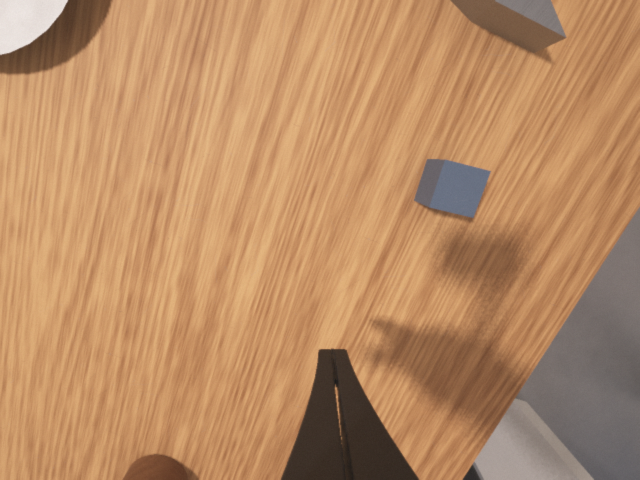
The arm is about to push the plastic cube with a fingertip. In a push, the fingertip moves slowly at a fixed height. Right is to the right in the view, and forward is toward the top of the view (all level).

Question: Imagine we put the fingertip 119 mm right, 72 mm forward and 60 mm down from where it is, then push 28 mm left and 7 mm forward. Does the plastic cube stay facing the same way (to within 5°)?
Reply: Yes
